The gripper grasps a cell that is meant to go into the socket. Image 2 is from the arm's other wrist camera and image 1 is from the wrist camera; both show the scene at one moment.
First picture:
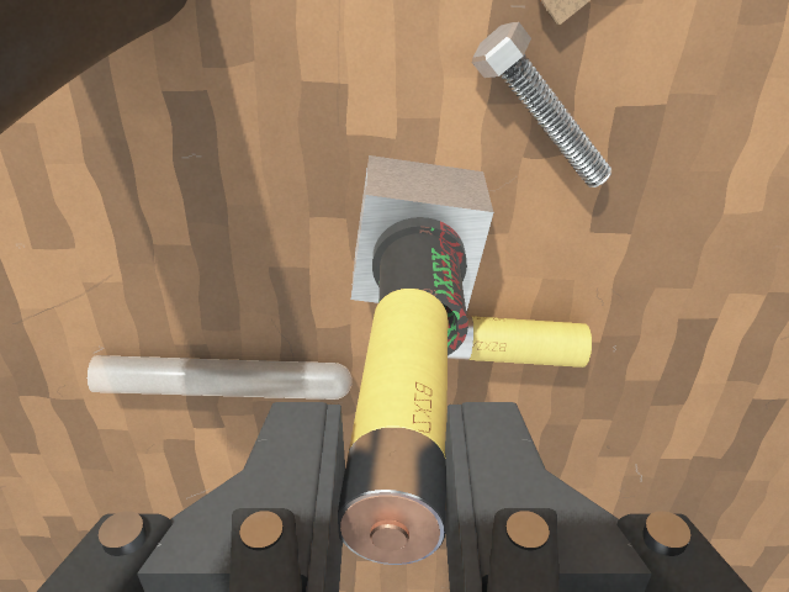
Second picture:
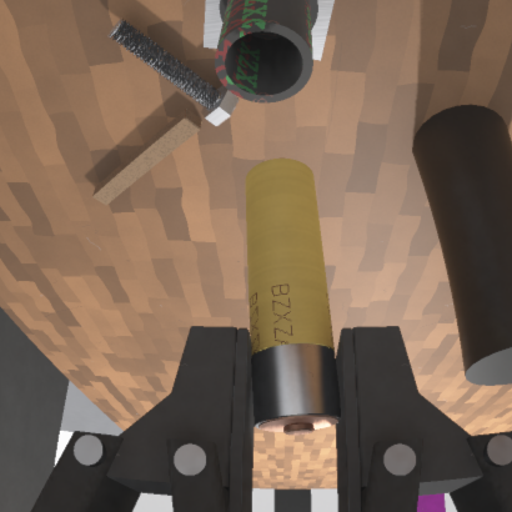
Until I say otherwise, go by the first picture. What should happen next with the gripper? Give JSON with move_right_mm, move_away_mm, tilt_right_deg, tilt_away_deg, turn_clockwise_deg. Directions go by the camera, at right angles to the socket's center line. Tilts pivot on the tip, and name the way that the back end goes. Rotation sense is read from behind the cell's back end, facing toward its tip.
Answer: {"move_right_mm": 2.4, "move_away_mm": 16.6, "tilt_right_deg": 4, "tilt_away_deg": 5, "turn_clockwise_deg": 0}
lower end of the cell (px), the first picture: [410, 319]
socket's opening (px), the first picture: [422, 328]
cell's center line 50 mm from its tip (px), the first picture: [390, 531]
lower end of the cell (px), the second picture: [279, 179]
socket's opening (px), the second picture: [263, 64]
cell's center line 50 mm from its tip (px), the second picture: [298, 425]
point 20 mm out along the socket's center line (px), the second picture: [258, 126]
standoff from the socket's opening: 17.9 mm
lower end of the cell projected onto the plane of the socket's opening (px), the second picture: [281, 123]
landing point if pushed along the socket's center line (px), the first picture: [409, 268]

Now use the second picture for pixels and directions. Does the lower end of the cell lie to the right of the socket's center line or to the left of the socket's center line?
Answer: right

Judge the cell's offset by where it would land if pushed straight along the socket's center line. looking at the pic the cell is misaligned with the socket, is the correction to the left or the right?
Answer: to the left

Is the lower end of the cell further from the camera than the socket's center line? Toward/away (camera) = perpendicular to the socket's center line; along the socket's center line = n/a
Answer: yes
